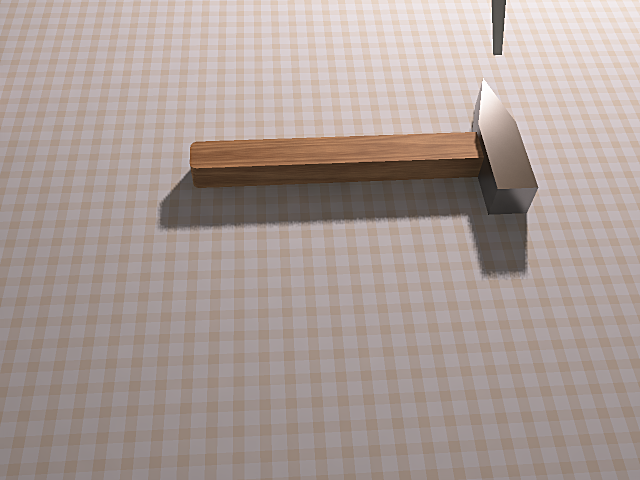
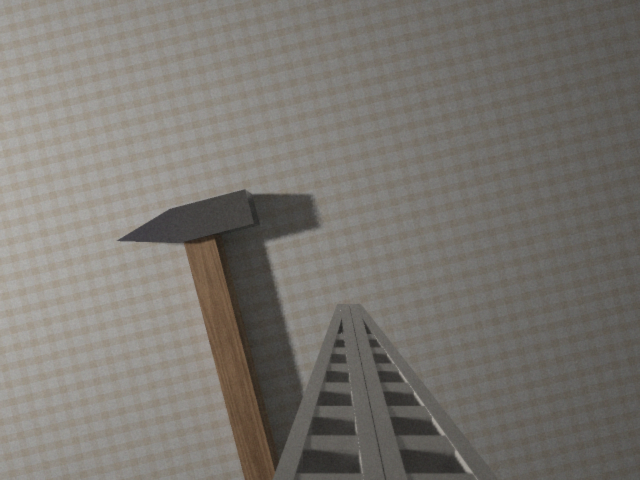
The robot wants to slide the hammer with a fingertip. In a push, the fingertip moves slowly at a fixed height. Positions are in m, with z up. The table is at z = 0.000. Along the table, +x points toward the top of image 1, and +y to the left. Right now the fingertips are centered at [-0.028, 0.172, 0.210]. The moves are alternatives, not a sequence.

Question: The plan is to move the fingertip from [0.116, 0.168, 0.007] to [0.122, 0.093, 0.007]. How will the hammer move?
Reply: It slides, and turns clockwise by about 25° (seen from above).

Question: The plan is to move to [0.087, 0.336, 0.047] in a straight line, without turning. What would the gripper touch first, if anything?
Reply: Nothing

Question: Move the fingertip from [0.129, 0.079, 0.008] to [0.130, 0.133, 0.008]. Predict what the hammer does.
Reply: It slides, and turns counterclockwise by about 30° (seen from above).

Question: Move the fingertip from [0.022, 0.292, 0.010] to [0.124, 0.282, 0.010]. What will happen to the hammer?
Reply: It slides, and turns clockwise by about 25° (seen from above).

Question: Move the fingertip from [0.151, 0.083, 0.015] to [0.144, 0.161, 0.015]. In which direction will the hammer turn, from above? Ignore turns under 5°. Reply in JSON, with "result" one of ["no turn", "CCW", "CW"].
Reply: {"result": "CCW"}

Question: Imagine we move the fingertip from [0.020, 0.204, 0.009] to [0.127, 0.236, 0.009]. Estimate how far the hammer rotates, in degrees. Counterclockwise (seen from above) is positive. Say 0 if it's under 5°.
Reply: -30

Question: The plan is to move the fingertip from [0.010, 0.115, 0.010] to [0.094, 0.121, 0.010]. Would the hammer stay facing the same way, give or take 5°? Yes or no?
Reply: Yes

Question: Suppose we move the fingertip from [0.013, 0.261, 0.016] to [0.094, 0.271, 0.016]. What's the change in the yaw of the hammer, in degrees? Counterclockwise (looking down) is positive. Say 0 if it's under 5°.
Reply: -14

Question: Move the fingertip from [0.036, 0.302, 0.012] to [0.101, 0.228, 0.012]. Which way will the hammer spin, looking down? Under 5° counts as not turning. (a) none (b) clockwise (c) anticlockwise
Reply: b

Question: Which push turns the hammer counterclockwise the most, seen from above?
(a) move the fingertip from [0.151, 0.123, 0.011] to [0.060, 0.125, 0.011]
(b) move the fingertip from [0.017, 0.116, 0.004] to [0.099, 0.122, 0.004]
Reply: (a)

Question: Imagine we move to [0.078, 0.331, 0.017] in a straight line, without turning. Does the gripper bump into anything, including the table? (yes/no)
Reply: yes

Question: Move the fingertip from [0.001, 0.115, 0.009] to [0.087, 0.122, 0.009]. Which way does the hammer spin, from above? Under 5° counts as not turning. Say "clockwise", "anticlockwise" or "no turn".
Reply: no turn

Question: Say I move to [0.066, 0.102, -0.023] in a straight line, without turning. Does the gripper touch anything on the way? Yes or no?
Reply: Yes

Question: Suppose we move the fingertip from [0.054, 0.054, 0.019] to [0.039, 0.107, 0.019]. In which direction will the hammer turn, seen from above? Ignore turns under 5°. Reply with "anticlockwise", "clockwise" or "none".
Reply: clockwise
